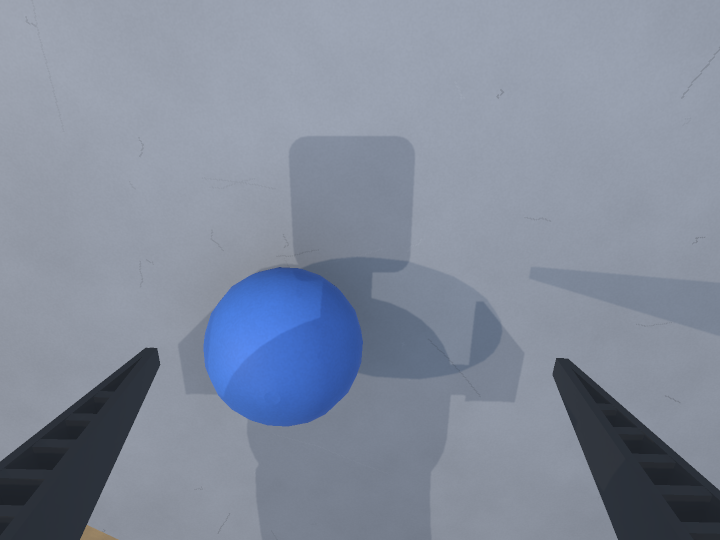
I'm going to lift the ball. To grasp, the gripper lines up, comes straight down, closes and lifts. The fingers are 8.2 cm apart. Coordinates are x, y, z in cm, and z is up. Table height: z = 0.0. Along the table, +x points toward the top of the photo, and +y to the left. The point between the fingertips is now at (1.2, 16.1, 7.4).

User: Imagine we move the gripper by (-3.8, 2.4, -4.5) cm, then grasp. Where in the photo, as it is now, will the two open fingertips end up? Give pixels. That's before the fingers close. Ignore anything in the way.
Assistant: (153, 366) and (412, 372)

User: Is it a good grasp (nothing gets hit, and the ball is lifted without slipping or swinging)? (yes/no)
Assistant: yes

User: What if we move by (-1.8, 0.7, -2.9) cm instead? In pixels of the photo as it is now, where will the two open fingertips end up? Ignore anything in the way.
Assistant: (182, 344) and (483, 352)

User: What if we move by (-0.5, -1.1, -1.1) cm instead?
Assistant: (224, 347) and (581, 356)

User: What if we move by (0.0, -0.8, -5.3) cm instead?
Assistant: (249, 248) and (525, 256)

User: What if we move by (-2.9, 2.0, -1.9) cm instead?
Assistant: (127, 403) and (436, 410)

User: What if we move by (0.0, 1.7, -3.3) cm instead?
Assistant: (137, 280) and (447, 287)

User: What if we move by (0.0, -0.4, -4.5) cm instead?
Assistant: (229, 260) and (519, 268)
